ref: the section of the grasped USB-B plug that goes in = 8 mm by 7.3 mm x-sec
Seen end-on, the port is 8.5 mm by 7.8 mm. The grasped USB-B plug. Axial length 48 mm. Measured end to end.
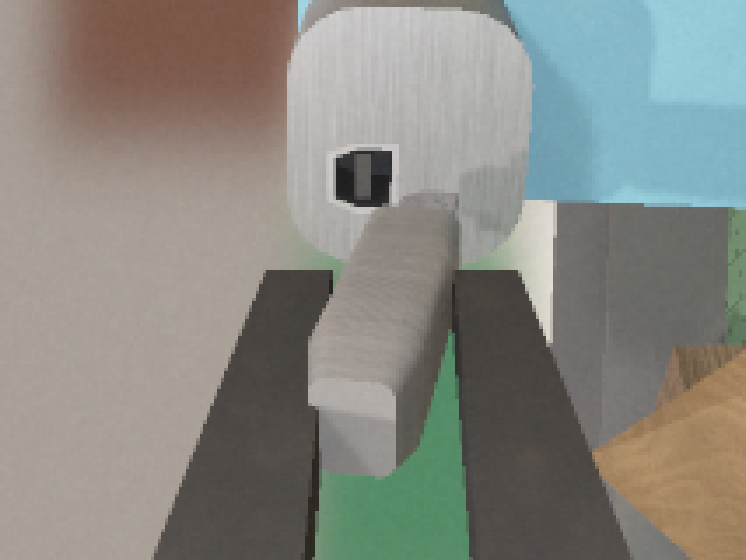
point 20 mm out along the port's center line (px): (359, 241)
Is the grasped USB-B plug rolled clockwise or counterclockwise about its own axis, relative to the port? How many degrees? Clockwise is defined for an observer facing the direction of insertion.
counterclockwise, 2 deg
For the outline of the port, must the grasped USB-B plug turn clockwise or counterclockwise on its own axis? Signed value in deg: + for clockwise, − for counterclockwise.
2
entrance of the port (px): (362, 178)
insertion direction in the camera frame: [0.00, -0.44, 0.90]
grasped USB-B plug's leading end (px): (429, 218)
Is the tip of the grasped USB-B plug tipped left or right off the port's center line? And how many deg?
right, 10 deg
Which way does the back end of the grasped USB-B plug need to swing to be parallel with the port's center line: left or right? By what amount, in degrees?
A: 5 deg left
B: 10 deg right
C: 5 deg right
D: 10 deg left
B
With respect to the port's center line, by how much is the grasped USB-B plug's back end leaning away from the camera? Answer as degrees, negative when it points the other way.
0
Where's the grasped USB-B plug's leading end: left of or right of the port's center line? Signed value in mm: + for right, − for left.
8.8
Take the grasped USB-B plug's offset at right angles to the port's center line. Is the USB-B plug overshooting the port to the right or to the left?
right
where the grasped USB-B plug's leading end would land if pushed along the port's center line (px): (427, 189)
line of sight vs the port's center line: 22 deg
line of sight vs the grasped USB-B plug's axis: 25 deg
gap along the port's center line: 9.8 mm
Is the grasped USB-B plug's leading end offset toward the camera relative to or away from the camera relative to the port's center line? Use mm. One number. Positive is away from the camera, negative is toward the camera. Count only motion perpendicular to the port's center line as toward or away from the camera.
1.7
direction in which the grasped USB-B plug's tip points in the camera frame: [0.18, -0.44, 0.88]
